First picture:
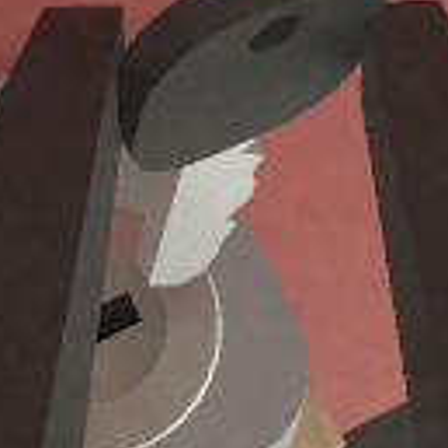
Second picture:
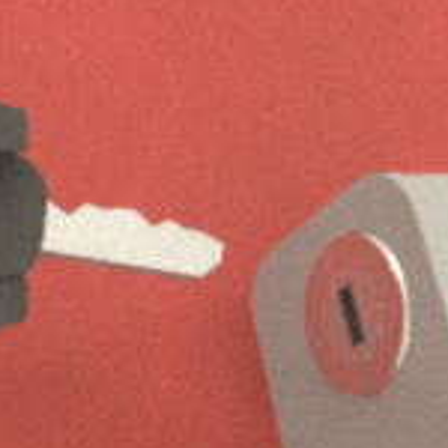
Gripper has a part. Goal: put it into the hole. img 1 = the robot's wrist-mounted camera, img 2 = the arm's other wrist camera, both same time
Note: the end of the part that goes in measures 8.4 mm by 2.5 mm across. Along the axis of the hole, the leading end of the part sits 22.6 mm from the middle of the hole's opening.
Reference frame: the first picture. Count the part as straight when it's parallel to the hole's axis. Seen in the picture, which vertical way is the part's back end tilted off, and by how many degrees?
Up, 15°

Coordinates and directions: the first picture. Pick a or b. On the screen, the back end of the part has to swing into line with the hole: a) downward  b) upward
a

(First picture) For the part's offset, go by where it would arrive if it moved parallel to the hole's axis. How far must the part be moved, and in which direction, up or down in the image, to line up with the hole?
2 mm down

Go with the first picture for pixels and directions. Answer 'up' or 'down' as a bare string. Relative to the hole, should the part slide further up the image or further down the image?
down

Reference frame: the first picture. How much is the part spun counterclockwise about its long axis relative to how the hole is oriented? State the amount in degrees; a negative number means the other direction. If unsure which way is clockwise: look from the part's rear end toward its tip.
1

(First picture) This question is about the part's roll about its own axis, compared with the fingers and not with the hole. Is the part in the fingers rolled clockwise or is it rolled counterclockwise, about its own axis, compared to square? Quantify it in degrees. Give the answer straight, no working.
Counterclockwise, 29°

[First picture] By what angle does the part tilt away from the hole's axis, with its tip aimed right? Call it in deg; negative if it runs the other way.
-10
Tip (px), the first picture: (180, 267)
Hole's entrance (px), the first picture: (92, 327)
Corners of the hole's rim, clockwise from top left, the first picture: (42, 334), (127, 290), (142, 320), (57, 364)
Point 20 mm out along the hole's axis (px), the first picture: (73, 292)
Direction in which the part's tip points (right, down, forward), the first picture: [-0.16, 0.50, 0.85]
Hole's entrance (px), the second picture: (351, 315)
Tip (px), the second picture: (218, 255)
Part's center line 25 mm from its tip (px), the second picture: (40, 224)
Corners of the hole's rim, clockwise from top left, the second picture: (337, 290), (349, 282), (365, 340), (352, 348)
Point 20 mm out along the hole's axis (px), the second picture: (239, 323)
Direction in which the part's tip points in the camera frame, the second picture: [0.98, 0.17, 0.04]
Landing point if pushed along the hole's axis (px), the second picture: (346, 251)
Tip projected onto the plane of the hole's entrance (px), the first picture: (188, 310)

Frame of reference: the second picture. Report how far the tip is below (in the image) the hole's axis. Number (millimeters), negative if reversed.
-9

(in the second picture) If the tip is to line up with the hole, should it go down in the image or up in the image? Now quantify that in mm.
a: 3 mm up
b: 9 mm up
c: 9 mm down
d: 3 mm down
c

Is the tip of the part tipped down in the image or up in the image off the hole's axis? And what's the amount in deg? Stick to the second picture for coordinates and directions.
Down, 11°

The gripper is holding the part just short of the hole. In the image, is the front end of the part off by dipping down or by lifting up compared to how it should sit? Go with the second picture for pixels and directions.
down
